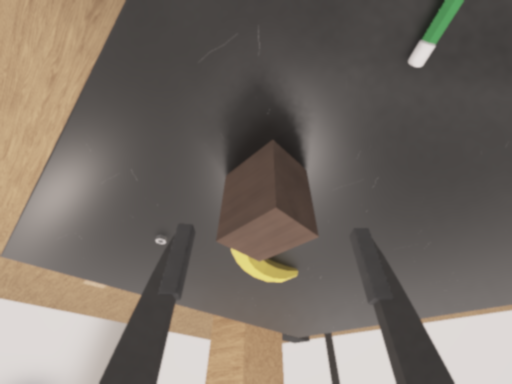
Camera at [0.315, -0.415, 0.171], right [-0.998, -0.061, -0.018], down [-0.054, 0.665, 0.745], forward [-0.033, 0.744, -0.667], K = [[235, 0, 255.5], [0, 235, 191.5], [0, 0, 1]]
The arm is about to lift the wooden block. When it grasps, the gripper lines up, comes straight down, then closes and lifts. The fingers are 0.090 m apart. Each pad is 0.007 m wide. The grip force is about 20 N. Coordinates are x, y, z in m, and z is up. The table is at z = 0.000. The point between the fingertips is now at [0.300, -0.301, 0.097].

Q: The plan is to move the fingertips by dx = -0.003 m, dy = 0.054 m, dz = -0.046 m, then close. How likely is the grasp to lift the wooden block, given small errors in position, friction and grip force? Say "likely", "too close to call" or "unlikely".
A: likely

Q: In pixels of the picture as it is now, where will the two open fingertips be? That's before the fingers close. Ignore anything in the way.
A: [216, 218] and [319, 220]

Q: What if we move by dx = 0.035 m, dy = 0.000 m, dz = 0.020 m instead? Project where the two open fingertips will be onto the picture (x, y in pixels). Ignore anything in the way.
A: [118, 257] and [292, 261]

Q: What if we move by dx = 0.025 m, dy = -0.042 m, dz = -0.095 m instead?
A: [177, 81] and [304, 84]
